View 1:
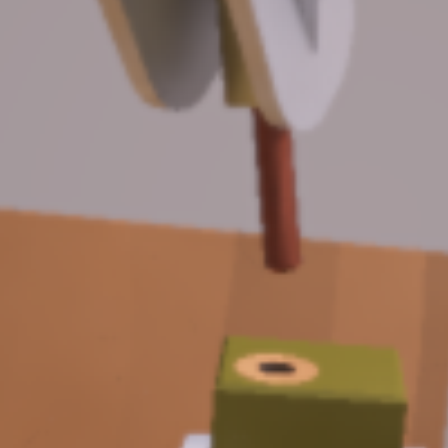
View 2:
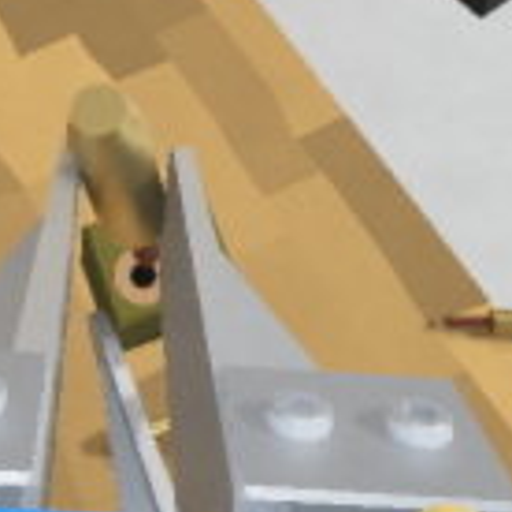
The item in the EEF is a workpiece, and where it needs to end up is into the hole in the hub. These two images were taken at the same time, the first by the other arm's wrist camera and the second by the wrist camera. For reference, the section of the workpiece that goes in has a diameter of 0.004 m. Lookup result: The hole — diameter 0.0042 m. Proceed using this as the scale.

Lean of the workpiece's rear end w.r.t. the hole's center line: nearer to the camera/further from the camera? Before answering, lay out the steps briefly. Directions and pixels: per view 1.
If it were straight, the workpiece would be seen about 74° from end-on
It's seen about 78° from end-on
Its rear end leans 78 - 74 = 4° further from the camera, so its tip points nearer to the camera
=> further
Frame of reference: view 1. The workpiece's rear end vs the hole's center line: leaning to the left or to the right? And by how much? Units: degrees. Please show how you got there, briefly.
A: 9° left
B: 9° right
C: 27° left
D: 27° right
Tip at (283, 269)
10 mm back along its center line: (276, 177)
If it were straight, that would be at (290, 178)
The difference has a component of 14.5 px to the left
At about 9.52 px/mm, that's 14.5 / 9.52 = 1.5 mm
Its rear end leans asin(1.5 / 10) = 9° that way, so its tip points to the right
=> A
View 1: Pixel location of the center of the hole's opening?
(276, 368)
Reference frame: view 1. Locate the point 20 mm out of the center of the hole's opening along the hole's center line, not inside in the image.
(290, 189)
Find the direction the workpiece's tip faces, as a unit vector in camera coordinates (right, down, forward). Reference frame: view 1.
[0.07, 0.98, 0.19]
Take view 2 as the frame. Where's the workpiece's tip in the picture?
(147, 254)
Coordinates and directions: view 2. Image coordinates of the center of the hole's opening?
(143, 275)
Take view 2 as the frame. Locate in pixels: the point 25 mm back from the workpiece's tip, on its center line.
(127, 196)
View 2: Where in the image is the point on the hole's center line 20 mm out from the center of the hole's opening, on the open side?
(152, 236)
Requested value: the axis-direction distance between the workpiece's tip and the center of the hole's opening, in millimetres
11.2 mm
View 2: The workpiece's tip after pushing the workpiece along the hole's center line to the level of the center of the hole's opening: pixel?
(142, 275)
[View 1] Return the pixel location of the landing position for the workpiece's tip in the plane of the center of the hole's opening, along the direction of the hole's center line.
(275, 368)
